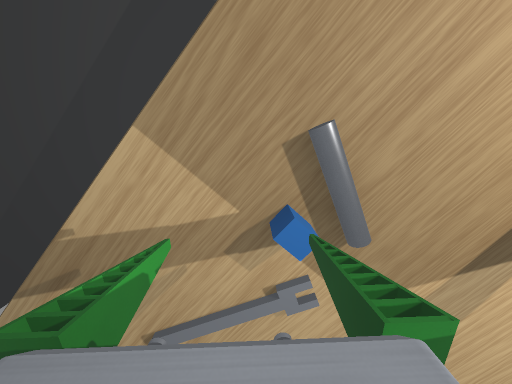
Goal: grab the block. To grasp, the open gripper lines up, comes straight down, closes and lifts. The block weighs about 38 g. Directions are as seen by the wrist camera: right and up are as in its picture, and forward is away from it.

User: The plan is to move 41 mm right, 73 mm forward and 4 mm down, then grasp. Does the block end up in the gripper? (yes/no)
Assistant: yes

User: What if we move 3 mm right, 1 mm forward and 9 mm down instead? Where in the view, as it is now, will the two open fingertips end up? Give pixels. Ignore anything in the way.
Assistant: (175, 255) and (312, 251)

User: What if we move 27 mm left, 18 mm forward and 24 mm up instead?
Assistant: (147, 206) and (269, 203)

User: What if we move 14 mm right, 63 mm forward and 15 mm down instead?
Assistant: (211, 241) and (306, 238)

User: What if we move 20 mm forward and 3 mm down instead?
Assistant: (181, 239) and (302, 235)

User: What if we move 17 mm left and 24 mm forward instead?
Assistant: (163, 235) and (281, 231)

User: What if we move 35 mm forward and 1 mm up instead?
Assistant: (188, 231) and (298, 227)

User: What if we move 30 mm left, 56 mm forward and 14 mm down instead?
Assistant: (165, 241) and (263, 238)

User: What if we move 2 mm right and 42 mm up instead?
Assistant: (172, 184) and (311, 180)
